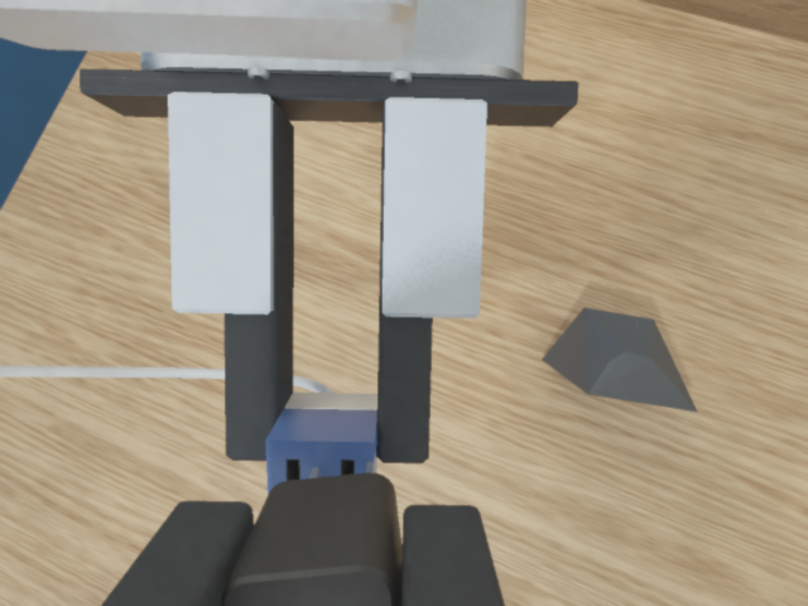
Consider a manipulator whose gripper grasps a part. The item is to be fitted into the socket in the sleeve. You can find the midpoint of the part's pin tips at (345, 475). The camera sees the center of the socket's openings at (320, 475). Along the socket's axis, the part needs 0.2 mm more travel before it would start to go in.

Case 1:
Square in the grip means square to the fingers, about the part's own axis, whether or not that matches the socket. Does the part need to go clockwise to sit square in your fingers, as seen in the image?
Yes
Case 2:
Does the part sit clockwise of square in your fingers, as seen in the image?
No
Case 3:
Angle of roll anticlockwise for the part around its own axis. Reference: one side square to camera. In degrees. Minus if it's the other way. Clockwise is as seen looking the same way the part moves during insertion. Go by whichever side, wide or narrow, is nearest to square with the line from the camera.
18
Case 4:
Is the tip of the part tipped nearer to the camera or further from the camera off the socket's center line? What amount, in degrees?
0°
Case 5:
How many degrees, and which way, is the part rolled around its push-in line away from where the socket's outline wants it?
7° counterclockwise.
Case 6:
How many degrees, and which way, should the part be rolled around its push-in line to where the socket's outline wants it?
7° clockwise.
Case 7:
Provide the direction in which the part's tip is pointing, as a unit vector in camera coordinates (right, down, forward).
[-0.01, -0.20, 0.98]
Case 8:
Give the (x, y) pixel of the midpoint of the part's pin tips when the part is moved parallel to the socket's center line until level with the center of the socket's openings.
(345, 475)
